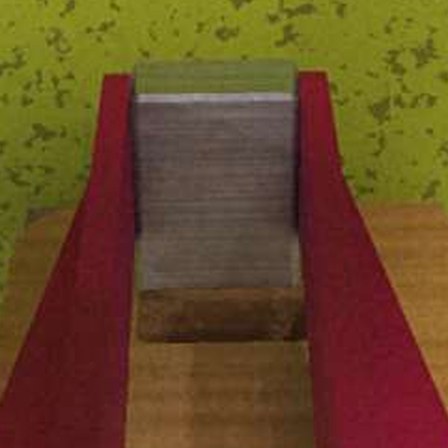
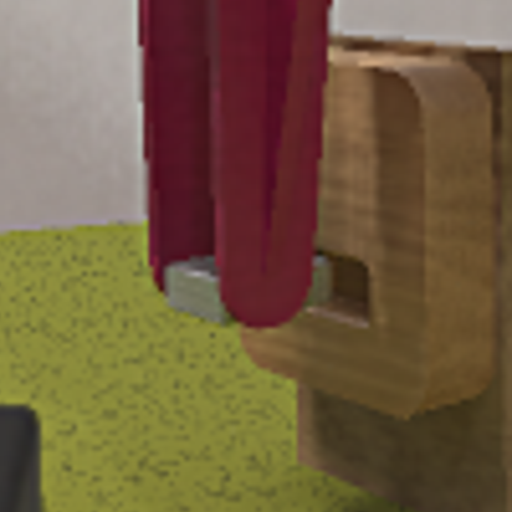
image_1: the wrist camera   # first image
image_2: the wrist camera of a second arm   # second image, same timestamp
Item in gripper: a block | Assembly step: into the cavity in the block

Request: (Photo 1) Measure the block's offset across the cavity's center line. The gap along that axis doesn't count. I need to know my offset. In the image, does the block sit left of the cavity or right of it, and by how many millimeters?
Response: Left of it, 0.6 mm
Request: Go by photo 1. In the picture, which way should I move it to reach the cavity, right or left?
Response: right
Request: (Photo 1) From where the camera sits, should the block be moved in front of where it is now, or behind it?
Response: behind
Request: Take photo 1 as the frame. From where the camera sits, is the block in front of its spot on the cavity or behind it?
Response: in front
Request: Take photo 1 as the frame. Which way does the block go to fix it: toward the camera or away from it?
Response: Away from the camera, 3.0 mm.
